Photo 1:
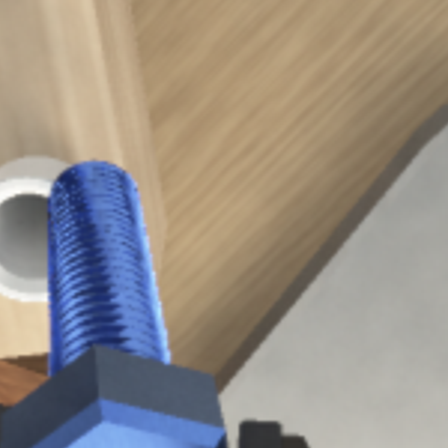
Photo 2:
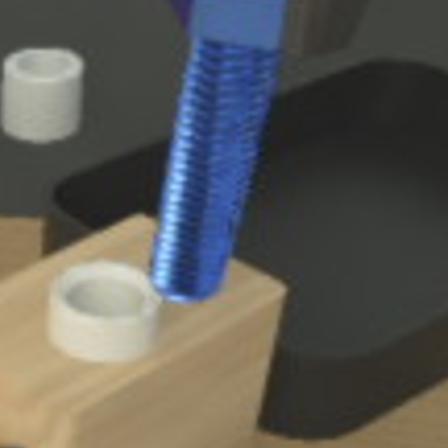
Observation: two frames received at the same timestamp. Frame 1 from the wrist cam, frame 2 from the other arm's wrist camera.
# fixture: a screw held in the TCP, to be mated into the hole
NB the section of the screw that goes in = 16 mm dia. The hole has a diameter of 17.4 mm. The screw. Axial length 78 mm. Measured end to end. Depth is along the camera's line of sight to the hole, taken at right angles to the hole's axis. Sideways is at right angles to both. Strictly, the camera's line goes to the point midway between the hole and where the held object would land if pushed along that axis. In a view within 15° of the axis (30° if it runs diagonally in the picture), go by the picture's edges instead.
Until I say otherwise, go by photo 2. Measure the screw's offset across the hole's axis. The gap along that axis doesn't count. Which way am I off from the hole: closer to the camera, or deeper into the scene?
Closer to the camera.
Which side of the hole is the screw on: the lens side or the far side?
the lens side
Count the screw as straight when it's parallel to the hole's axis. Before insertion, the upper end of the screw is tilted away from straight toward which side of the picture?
Right
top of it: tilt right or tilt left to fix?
left
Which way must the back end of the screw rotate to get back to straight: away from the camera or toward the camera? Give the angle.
Away from the camera, 10.1°
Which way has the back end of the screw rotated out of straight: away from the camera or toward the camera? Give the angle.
Toward the camera, 10.1°
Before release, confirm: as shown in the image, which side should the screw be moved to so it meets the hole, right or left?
Left
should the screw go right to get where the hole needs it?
no
